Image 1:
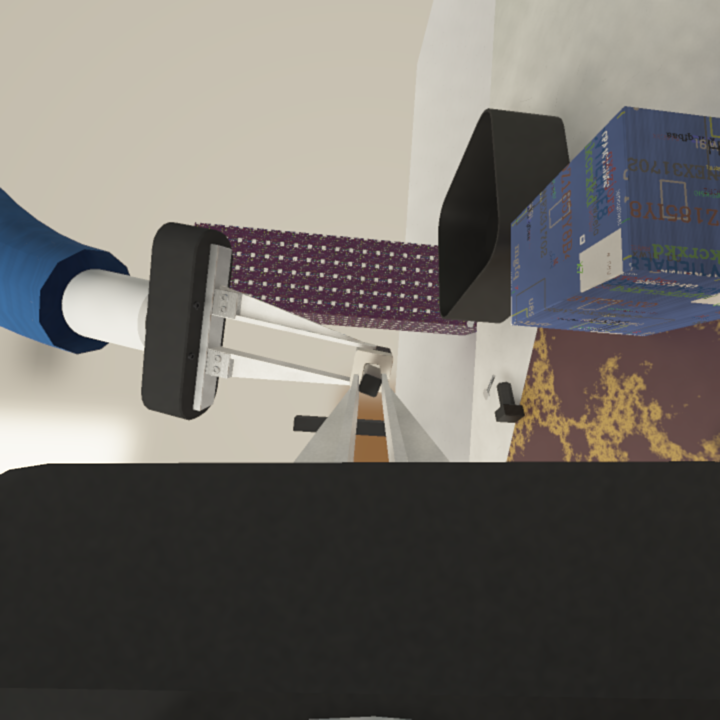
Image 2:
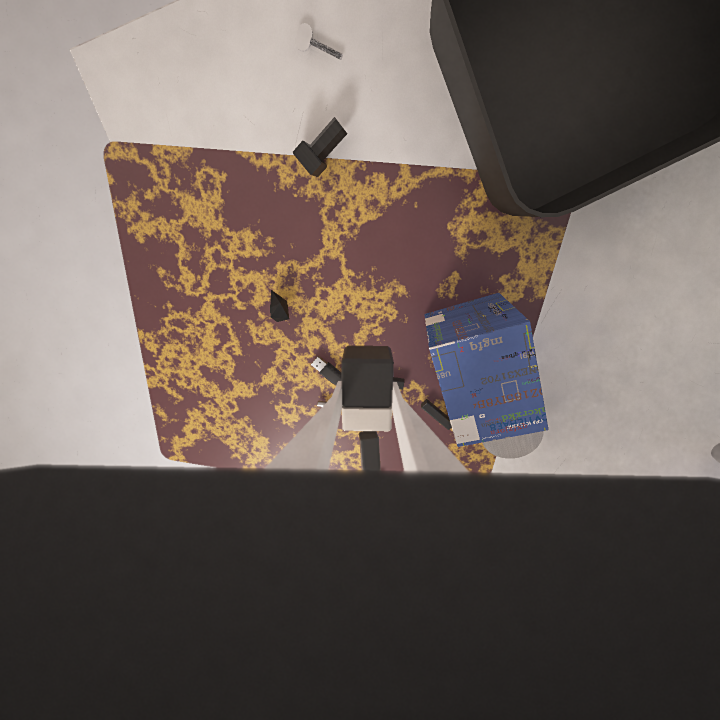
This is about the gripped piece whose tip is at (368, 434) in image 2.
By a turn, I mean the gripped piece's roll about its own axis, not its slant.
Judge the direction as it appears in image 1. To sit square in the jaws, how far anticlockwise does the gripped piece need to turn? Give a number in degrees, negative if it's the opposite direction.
22
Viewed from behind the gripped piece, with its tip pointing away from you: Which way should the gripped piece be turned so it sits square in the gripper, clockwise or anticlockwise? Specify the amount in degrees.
22° anticlockwise
